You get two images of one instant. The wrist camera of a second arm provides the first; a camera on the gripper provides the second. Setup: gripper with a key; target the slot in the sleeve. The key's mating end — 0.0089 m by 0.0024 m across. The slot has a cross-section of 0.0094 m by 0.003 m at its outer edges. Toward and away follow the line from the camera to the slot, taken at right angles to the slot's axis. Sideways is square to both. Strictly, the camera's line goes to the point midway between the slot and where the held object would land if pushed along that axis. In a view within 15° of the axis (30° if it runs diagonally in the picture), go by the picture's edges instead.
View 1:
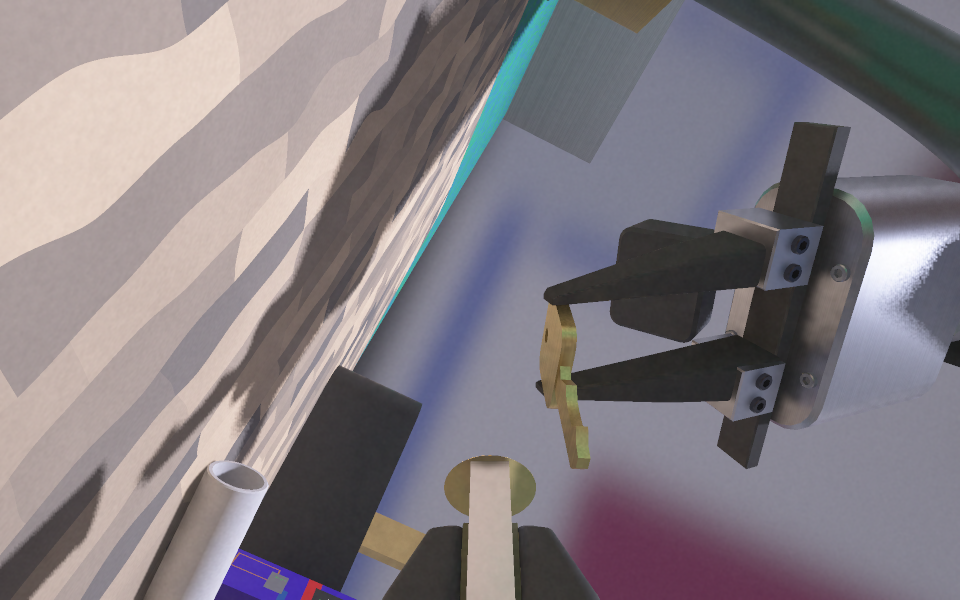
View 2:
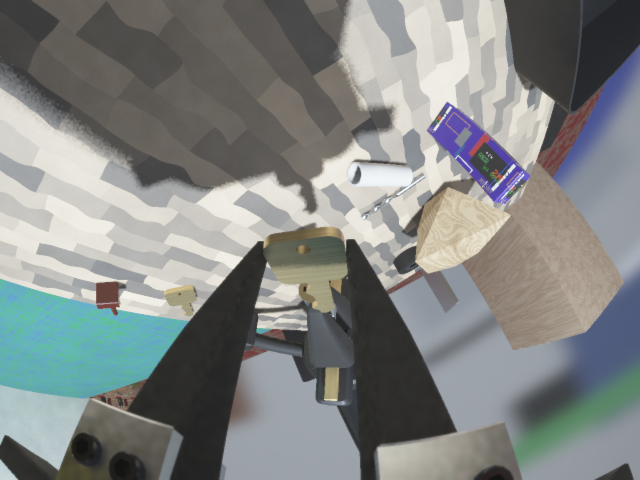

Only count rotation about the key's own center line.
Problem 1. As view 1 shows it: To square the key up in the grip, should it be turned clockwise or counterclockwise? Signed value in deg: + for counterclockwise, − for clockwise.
3
